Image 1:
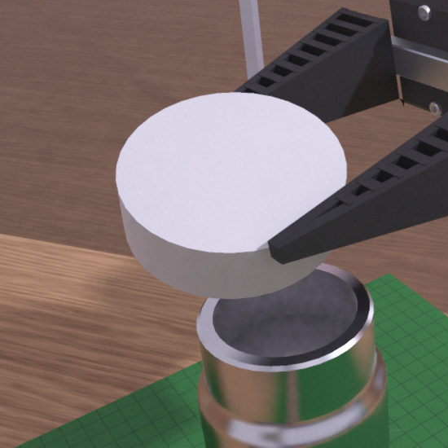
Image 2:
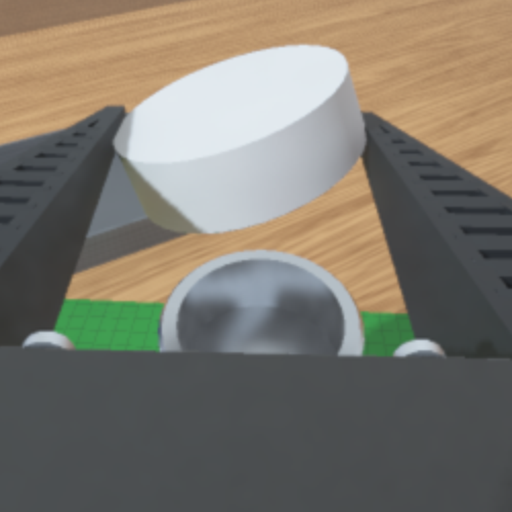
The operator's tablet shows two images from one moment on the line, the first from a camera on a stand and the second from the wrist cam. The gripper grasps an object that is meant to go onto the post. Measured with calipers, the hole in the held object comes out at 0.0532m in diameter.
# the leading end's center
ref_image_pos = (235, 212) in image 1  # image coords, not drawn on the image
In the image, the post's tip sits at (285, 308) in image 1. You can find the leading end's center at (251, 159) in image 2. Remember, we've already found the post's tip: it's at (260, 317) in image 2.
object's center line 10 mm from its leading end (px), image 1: (234, 186)
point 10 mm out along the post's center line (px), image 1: (282, 281)
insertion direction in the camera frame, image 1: [0.03, 0.89, 0.45]
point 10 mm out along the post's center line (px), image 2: (260, 289)
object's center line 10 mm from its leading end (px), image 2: (238, 124)
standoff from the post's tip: 39.9 mm
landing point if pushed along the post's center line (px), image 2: (253, 280)
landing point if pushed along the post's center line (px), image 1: (251, 330)
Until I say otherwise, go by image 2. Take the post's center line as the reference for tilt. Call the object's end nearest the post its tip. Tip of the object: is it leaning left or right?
Right.
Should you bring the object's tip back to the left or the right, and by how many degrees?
The left, 17°
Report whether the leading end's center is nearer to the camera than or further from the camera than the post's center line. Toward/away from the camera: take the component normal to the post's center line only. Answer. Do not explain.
further
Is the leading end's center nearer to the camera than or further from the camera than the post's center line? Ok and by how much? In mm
13.2 mm further
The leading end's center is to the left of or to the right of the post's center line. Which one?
left
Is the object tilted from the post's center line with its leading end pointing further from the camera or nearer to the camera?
nearer
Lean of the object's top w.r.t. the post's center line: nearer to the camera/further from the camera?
further
